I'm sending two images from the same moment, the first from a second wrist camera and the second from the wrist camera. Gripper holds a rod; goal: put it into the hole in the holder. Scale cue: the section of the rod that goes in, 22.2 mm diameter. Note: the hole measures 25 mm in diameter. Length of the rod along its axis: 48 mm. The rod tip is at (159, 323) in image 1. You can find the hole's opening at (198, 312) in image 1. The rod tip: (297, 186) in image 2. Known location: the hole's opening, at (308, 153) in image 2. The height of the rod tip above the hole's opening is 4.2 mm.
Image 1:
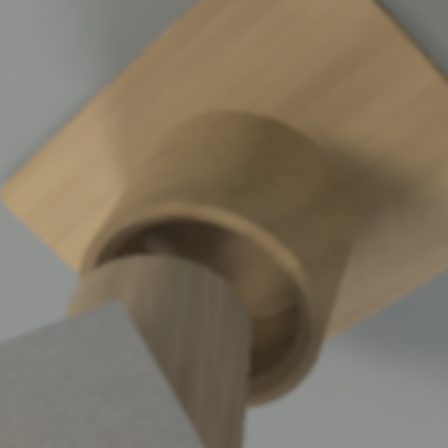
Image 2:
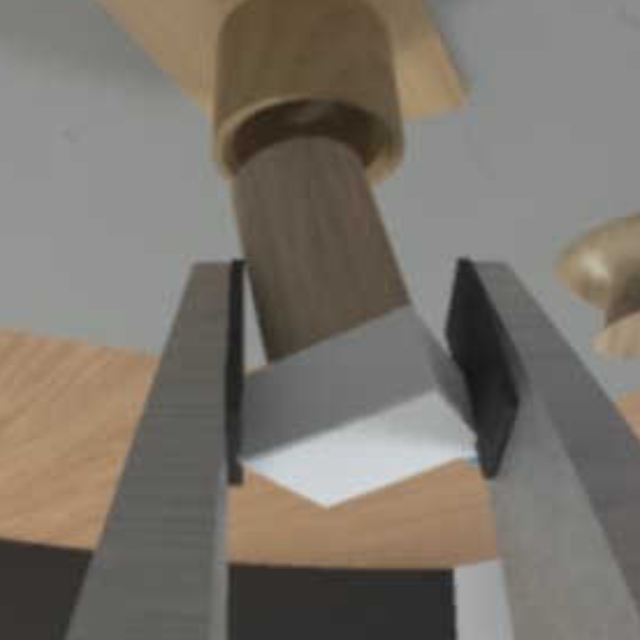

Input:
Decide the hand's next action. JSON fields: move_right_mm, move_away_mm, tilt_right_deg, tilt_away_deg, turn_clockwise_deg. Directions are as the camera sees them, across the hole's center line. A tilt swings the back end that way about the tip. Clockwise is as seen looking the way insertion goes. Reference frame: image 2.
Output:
{"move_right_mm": 2.0, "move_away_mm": -3.1, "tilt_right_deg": -11, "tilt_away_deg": 8, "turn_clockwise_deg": 0}

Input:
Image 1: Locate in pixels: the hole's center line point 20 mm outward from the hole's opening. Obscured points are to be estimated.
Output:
(146, 421)

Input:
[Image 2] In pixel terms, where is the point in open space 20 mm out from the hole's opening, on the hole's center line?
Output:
(313, 262)

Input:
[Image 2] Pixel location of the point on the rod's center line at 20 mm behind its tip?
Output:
(325, 284)

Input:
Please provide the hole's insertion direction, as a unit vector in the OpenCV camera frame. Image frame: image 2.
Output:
[0.00, -0.87, 0.49]

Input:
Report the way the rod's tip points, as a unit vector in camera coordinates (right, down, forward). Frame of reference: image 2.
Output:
[-0.18, -0.77, 0.61]

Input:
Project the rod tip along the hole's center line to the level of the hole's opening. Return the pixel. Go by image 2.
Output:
(296, 164)

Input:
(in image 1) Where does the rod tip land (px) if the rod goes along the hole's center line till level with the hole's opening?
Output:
(169, 303)

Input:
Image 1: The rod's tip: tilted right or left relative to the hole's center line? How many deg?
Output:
14 degrees left

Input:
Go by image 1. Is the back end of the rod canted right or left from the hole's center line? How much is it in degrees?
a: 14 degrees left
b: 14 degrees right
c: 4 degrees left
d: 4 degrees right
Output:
b
